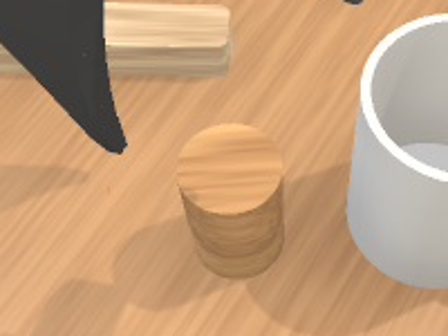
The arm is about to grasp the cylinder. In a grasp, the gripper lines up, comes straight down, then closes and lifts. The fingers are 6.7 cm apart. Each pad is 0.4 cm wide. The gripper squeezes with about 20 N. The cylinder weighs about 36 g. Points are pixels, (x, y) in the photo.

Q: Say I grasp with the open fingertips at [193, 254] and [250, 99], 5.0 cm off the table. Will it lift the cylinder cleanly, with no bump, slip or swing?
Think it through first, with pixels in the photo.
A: Way in: clear.
The fingers overlap it by 0.4 cm from their tips.
Width at the pads: 3.7 cm
Once gripped, the pads press on it about 5° from head-on.
Weight: about 36 g
Center of mass: [234, 205], 0.3 cm horizontally from the middle of where it's gripped
The pads can hold that.
Answer: Yes.
